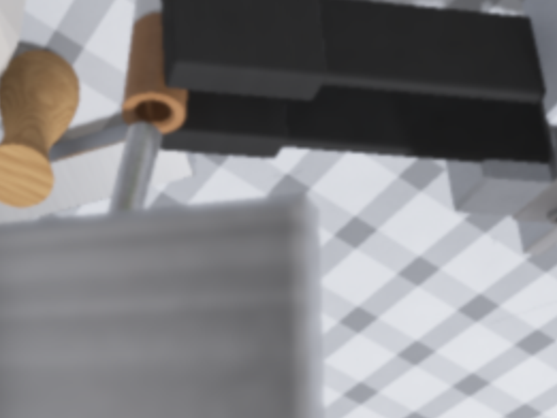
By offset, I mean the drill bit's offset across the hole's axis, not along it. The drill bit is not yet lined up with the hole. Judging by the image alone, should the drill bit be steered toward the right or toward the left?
Toward the right
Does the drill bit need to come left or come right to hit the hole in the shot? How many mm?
Right, 1 mm
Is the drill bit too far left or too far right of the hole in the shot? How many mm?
Left, 1 mm
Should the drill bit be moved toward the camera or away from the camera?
toward the camera
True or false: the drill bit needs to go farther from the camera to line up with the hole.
False
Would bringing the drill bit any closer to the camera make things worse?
No
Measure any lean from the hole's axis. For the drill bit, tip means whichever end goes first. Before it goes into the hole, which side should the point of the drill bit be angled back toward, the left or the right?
It should be angled back toward the left.
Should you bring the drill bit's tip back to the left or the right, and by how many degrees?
The left, 7°
